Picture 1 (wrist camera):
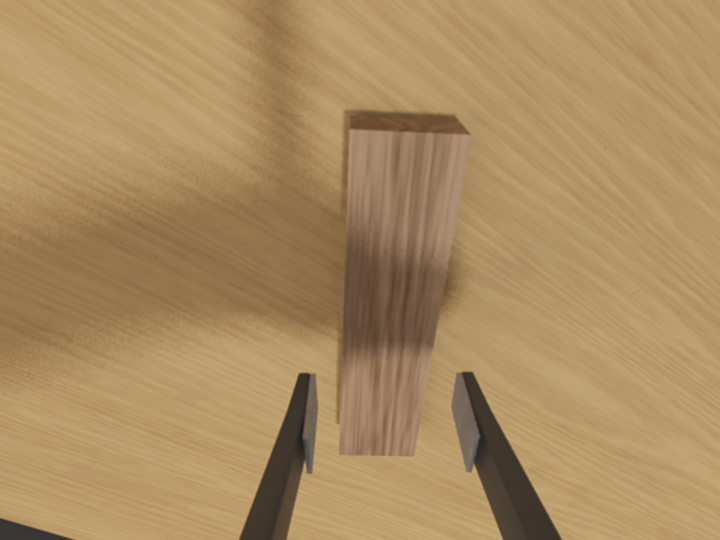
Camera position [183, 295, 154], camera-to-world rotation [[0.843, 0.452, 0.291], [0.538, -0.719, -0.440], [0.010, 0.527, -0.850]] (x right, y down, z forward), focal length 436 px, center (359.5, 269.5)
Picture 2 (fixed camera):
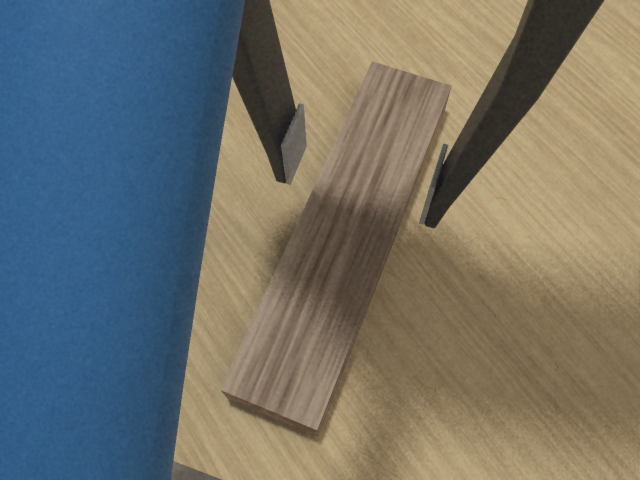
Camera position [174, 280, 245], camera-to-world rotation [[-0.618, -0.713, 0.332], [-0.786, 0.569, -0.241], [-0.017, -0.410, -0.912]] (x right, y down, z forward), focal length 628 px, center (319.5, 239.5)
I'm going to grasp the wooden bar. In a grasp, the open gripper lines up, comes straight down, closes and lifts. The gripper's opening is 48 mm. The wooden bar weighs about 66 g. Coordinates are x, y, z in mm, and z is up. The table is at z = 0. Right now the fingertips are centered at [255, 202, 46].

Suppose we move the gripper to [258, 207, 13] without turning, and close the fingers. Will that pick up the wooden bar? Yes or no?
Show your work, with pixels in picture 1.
Open fingertips: [336, 325] and [453, 324]
Their height above the table: 13 mm
Way in: clear.
The fingers overlap it by 5 mm from their tips.
Width at the pads: 37 mm
Once gripped, the pads press on it head-on.
Weight: about 66 g
Center of mass: [388, 318], 1 mm horizontally from the middle of where it's gripped
The pads can hold that.
Answer: Yes
